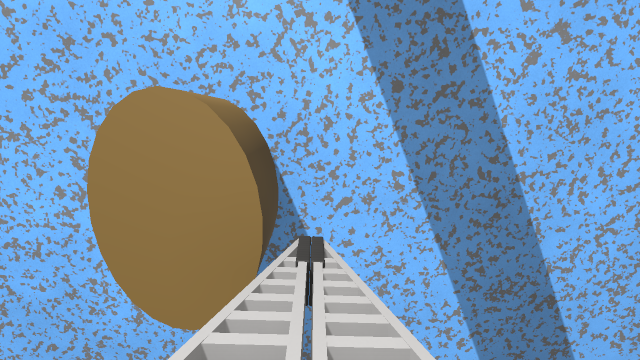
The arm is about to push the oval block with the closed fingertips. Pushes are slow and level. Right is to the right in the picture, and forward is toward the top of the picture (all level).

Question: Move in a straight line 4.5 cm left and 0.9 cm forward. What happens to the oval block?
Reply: It slides, and turns clockwise by about 15° (seen from above).

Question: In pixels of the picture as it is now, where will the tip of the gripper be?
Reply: [207, 237]

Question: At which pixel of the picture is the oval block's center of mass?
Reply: [201, 202]

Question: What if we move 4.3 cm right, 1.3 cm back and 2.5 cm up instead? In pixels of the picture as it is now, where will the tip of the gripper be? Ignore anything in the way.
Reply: [427, 320]
